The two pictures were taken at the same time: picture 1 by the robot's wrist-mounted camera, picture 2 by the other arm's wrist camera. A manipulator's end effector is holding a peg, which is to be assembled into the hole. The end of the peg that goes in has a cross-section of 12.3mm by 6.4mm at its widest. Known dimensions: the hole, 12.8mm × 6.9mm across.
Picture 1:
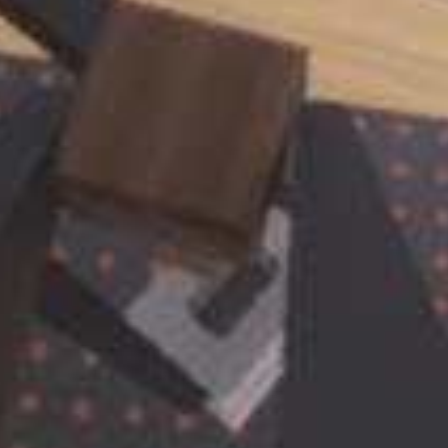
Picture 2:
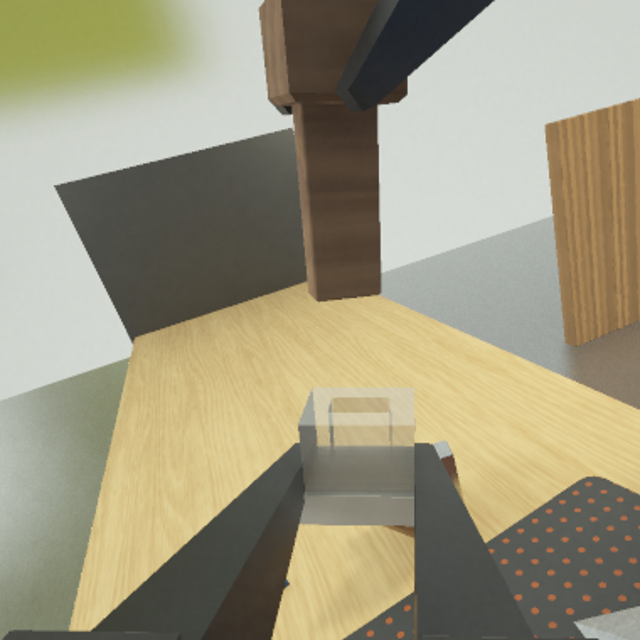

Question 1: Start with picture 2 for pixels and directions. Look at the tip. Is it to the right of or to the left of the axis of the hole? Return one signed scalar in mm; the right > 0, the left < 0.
-2
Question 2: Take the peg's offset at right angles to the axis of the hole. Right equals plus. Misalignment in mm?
-2 mm
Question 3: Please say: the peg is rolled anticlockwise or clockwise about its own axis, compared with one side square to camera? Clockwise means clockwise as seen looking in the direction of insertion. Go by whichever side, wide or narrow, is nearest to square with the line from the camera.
Anticlockwise
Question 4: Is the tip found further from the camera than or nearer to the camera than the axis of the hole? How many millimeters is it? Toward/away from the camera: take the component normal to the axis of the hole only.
Nearer, 3 mm
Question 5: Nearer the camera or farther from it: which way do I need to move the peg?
Farther from it.
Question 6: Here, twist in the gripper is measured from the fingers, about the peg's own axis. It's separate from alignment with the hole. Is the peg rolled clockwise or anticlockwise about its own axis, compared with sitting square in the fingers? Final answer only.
Clockwise
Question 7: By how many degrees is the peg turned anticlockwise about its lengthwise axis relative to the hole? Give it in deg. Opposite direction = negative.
23
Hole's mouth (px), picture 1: (233, 286)
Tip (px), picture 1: (208, 221)
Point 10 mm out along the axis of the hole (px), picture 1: (230, 273)
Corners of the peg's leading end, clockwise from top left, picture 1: (198, 162), (252, 177), (219, 282), (163, 266)
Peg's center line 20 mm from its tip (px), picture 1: (197, 179)
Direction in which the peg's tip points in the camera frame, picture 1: [-0.01, 0.37, 0.93]
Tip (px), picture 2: (345, 294)
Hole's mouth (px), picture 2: (359, 405)
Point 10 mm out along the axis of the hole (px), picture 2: (357, 360)
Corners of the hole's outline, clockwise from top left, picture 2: (331, 397), (391, 397), (389, 413), (327, 412)
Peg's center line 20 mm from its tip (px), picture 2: (338, 173)
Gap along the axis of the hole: 25 mm
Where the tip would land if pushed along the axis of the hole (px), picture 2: (351, 413)
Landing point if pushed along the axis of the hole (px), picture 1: (219, 260)
